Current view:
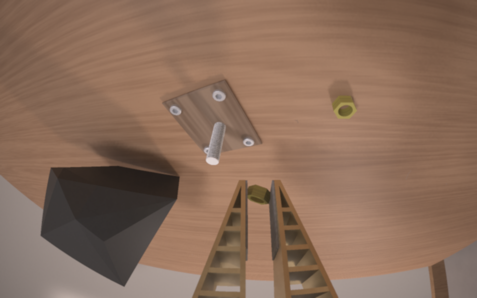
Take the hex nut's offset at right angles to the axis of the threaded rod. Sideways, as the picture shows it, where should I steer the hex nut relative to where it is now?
Further left

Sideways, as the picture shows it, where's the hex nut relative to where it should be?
Too far right

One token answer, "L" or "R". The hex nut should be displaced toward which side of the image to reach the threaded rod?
L

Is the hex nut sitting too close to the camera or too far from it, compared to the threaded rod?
Too far

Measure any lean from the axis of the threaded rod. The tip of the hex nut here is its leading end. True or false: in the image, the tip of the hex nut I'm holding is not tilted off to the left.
True

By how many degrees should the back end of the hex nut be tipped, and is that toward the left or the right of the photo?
14°, toward the right.

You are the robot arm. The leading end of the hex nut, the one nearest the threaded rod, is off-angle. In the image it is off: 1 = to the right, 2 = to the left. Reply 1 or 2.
1

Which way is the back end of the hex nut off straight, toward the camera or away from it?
Away from the camera, by 11°.

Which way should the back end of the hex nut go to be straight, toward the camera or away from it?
Toward the camera, by 11°.
